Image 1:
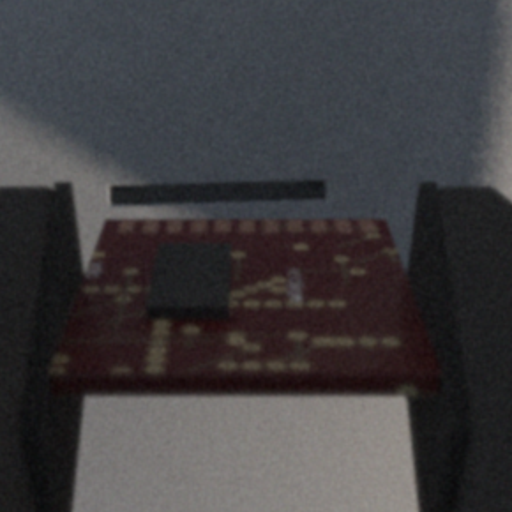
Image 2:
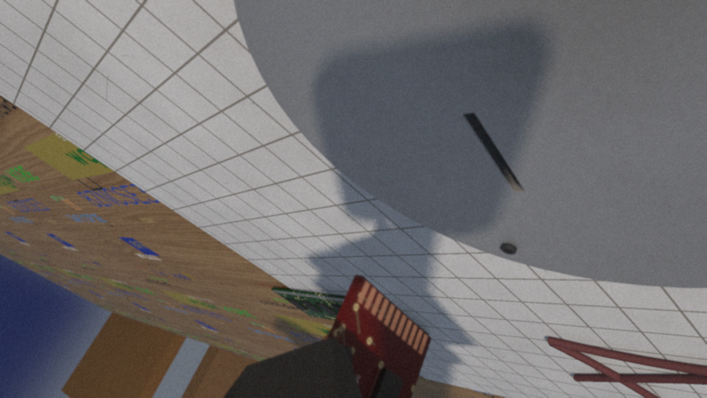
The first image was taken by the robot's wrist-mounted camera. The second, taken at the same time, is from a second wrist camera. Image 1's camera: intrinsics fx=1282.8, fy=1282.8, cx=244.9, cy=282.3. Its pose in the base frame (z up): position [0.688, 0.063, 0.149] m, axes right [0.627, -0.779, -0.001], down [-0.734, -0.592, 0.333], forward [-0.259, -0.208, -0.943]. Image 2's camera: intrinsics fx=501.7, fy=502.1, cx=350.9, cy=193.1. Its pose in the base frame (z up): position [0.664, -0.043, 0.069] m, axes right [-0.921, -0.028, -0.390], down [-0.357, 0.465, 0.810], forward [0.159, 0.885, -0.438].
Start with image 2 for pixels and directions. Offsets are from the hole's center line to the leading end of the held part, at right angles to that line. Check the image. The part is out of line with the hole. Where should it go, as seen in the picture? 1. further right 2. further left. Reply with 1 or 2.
1

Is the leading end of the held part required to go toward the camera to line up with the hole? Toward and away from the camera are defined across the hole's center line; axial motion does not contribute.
yes

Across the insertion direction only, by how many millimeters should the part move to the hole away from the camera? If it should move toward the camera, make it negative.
-1 mm

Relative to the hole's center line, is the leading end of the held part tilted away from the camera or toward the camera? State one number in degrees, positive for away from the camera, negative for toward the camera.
0

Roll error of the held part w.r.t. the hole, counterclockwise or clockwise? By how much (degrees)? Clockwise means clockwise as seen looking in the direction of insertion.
clockwise, 2 deg

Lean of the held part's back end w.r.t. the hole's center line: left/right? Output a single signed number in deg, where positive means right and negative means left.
0
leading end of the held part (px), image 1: [245, 227]
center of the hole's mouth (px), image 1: [217, 193]
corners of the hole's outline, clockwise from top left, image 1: [108, 186], [325, 180], [325, 200], [109, 205]
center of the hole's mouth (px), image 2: [495, 155]
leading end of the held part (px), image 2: [396, 308]
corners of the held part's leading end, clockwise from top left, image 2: [355, 273], [362, 274], [431, 337], [424, 335]
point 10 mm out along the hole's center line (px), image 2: [481, 196]
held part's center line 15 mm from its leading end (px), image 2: [363, 393]
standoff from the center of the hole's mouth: 36 mm
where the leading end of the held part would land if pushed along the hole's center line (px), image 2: [458, 147]
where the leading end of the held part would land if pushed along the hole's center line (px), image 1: [245, 133]

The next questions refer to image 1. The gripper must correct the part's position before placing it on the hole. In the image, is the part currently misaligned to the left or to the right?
To the right
